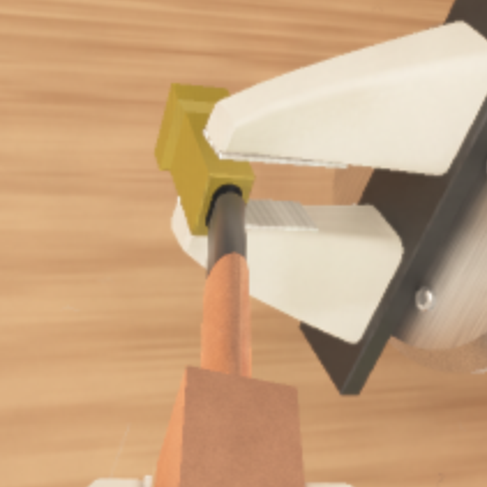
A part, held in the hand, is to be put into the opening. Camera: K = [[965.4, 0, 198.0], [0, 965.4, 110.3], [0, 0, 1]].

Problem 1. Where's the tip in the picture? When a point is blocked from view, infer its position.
(226, 216)

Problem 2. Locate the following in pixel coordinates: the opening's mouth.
(223, 208)

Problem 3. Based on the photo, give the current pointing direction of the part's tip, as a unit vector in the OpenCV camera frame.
[0.03, -0.46, 0.89]

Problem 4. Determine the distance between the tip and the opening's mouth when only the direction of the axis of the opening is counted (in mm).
2

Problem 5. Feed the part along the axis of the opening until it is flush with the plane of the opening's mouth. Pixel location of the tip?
(223, 208)

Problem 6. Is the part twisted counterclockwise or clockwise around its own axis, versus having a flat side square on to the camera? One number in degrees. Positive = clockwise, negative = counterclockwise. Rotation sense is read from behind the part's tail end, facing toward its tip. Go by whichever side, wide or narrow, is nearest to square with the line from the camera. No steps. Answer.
13

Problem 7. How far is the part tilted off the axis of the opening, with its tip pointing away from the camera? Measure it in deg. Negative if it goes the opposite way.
9

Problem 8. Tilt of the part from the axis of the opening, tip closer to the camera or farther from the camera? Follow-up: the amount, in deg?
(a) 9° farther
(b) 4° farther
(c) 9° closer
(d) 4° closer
a

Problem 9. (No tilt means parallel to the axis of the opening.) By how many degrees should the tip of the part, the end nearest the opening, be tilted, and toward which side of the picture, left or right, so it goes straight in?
12° to the left

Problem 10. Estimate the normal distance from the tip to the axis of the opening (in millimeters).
0

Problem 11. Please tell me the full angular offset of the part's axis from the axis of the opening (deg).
15
